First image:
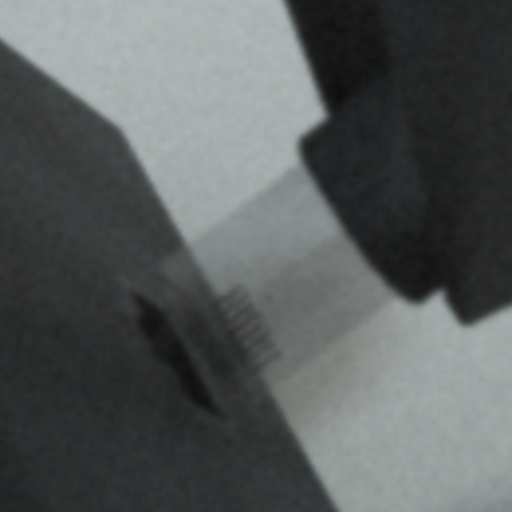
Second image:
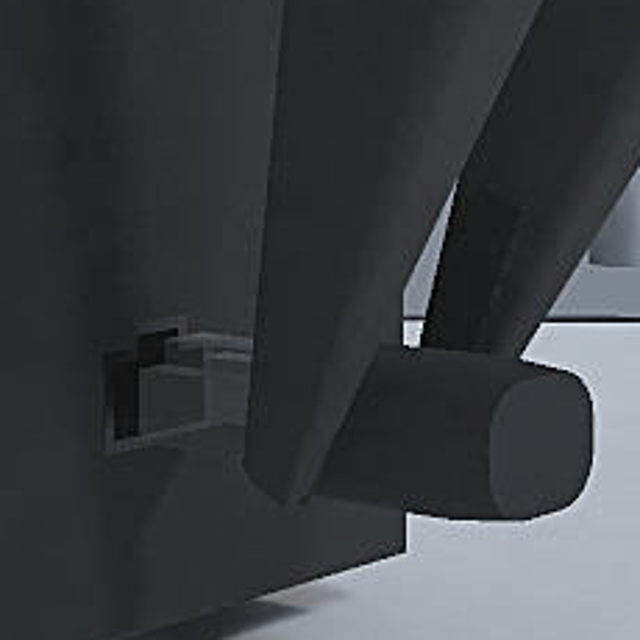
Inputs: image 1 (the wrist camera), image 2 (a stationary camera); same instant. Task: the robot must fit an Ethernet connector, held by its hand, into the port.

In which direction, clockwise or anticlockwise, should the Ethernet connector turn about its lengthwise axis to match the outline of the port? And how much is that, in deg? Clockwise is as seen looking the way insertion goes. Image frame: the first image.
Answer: 0 degrees

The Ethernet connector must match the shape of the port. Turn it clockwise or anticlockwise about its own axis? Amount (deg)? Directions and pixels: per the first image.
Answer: 0 degrees

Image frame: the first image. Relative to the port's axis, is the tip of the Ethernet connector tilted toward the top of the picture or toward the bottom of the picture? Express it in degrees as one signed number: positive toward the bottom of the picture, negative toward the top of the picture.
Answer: 0

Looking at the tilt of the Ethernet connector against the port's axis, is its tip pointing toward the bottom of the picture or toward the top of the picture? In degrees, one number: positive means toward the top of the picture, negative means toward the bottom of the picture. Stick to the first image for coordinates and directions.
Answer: 0
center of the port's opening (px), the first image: [176, 355]
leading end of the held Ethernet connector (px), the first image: [204, 335]
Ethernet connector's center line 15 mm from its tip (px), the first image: [354, 225]
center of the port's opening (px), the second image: [159, 393]
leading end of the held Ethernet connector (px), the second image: [181, 396]
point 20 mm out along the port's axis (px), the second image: [328, 416]
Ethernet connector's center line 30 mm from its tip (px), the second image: [446, 432]
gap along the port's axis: 2.8 mm
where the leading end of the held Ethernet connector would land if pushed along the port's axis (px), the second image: [158, 393]
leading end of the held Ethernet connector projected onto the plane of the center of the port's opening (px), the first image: [177, 355]
